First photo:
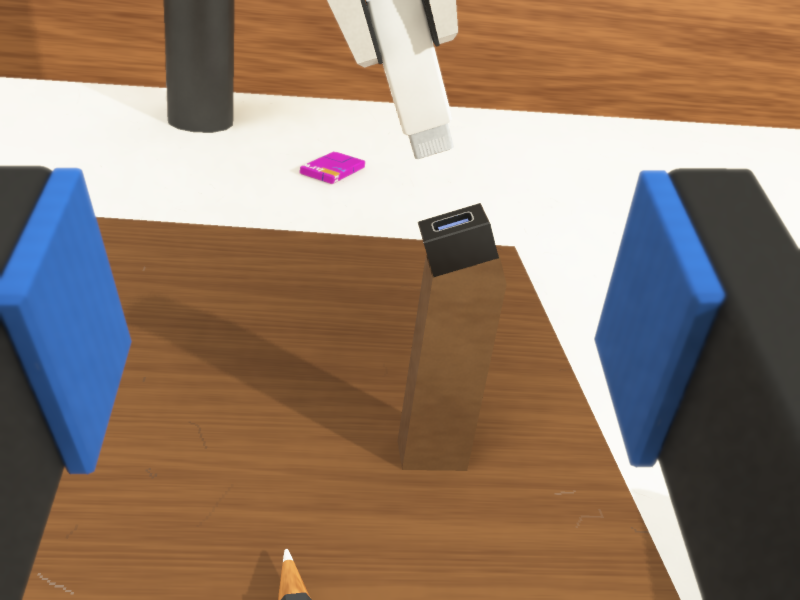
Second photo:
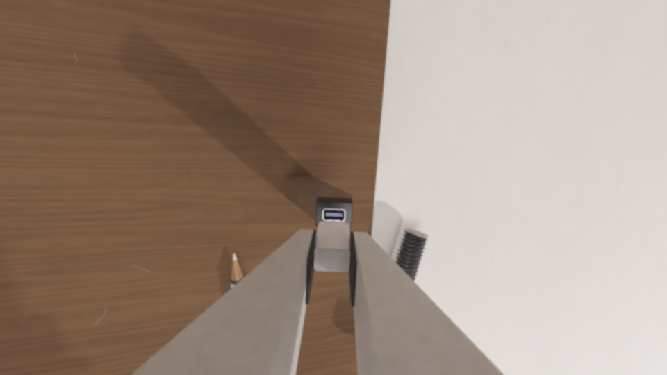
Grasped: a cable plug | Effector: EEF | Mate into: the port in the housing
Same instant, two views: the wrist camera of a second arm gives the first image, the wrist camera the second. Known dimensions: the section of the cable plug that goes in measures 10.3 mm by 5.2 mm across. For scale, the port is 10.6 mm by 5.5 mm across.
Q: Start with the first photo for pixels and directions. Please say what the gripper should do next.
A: It's lined up and straight, so guide it straight in.

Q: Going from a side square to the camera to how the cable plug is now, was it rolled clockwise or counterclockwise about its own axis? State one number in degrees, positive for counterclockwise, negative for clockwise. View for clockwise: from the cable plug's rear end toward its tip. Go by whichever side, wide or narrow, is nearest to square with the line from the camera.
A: 3

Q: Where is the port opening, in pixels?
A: (452, 221)

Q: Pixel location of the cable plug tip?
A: (433, 151)

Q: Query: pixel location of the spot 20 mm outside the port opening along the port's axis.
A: (434, 154)

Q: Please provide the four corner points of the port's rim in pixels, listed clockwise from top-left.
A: (432, 222), (469, 211), (473, 220), (435, 231)

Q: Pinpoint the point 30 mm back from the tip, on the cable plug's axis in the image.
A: (402, 35)

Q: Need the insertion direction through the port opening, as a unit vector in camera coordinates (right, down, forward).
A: [0.27, 0.82, 0.51]

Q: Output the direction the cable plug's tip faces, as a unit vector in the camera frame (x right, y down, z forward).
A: [0.27, 0.81, 0.51]

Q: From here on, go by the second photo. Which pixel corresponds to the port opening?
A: (334, 215)

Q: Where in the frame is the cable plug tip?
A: (333, 226)

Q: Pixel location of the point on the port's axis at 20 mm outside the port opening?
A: (333, 226)

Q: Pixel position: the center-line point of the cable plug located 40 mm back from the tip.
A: (332, 259)

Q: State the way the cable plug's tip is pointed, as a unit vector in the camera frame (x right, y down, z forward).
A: [0.01, -0.17, 0.98]

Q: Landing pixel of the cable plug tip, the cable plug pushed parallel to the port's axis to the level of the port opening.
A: (334, 214)

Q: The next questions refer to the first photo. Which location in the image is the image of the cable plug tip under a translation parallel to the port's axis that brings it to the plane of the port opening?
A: (452, 221)
